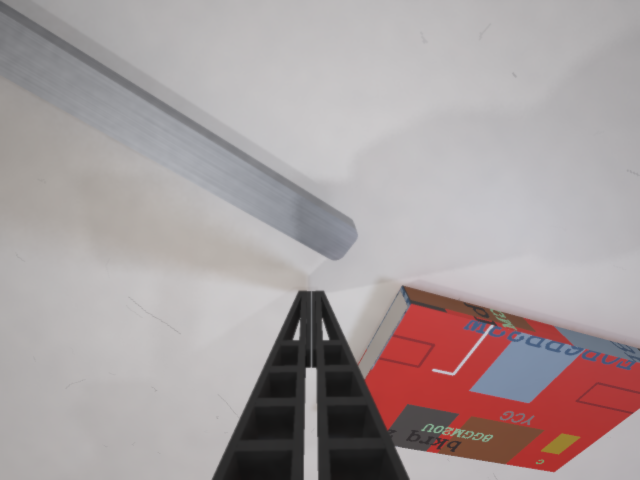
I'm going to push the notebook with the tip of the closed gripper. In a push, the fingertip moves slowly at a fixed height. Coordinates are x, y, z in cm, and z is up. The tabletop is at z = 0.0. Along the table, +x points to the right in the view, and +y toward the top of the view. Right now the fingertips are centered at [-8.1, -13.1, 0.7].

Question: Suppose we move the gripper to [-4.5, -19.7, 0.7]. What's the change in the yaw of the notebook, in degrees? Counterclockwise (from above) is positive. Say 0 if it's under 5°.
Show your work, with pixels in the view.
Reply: The push goes from [311, 298] to [385, 404].
In the view, it goes mostly down.
The center of mass is at [491, 395].
The push's line passes left of the center of mass.
Pushing down, left of the center of mass, turns it counterclockwise.
Answer: 16

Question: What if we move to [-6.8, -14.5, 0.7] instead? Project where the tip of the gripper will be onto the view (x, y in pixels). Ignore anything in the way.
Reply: [341, 325]
